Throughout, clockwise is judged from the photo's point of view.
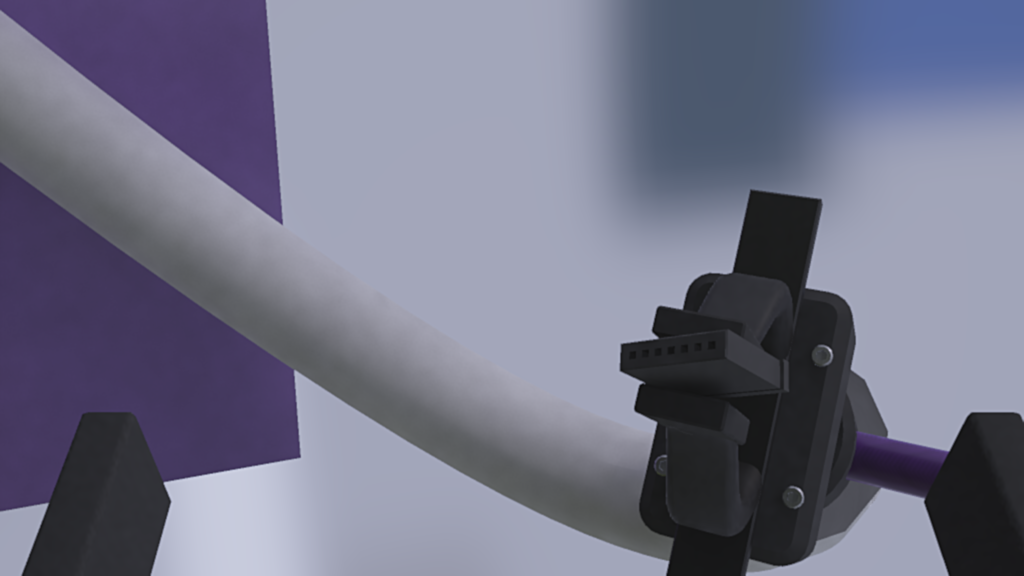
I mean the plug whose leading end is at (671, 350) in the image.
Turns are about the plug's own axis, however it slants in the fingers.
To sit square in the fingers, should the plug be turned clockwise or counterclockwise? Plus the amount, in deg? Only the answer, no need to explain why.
14 deg clockwise
